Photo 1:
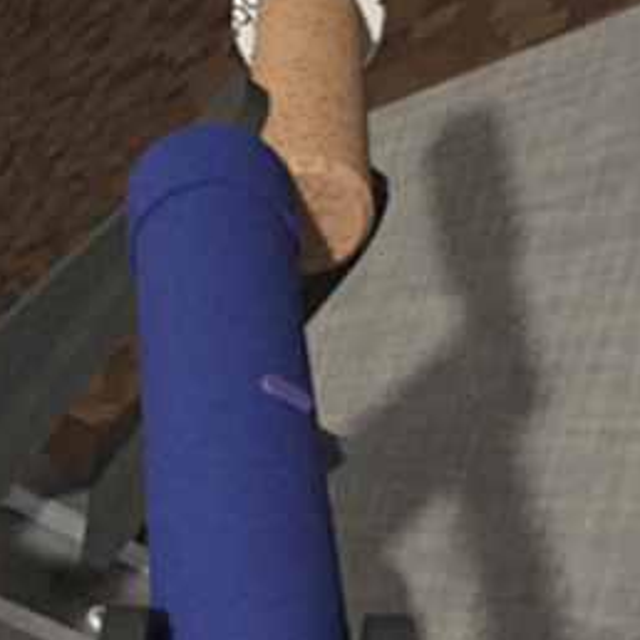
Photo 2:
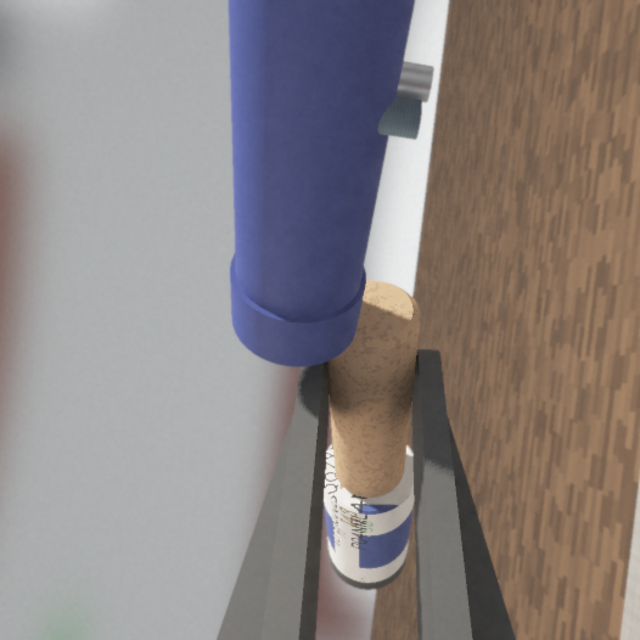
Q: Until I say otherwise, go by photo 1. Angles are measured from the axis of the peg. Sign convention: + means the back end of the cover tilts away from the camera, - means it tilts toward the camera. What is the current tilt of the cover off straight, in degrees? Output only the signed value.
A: +5.3
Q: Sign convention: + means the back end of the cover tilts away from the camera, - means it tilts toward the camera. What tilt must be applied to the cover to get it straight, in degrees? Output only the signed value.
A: -5.3
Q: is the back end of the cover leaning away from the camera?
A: yes
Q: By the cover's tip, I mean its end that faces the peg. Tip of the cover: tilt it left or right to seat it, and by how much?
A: Right by 6.3°
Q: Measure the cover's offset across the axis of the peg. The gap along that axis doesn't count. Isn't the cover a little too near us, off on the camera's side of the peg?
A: Yes
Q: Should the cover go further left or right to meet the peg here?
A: right
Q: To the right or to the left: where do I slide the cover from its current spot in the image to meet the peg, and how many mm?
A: To the right, 13.3 mm
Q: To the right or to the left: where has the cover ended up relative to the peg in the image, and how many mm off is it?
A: To the left, 13.3 mm
